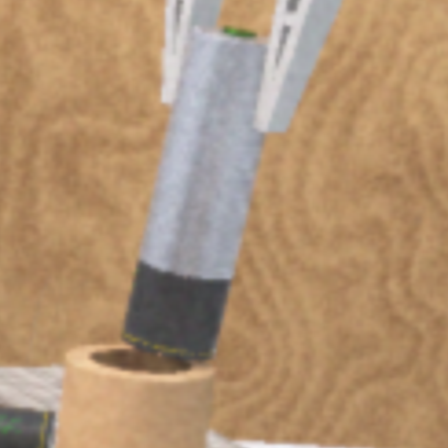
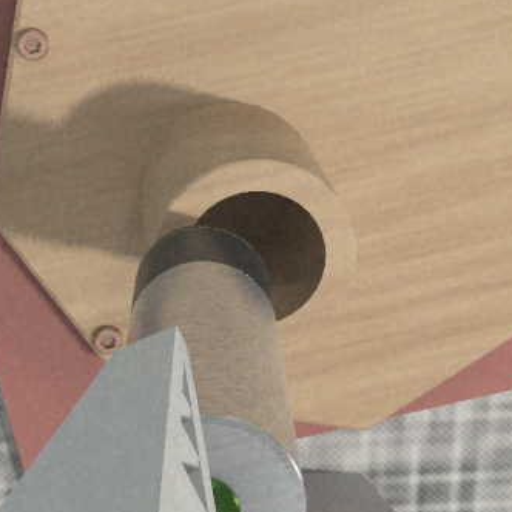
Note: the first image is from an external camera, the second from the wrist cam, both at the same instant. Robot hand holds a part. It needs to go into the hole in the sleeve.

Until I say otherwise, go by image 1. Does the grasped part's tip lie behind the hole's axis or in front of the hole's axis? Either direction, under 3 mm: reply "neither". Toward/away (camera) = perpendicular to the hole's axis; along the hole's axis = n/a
Behind

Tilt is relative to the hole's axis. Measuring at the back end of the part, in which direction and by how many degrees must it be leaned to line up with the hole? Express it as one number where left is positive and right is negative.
+6°
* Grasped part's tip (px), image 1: [167, 347]
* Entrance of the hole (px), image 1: [140, 361]
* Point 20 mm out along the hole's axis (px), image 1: [150, 272]
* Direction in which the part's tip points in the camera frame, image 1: [-0.16, 0.94, 0.29]
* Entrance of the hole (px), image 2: [254, 259]
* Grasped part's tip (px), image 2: [202, 288]
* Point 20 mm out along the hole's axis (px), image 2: [272, 310]
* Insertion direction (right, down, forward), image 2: [-0.10, -0.33, 0.94]
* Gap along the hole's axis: 2.1 mm
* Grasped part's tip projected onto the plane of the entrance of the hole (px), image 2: [201, 283]
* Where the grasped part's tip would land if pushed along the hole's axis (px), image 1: [165, 356]
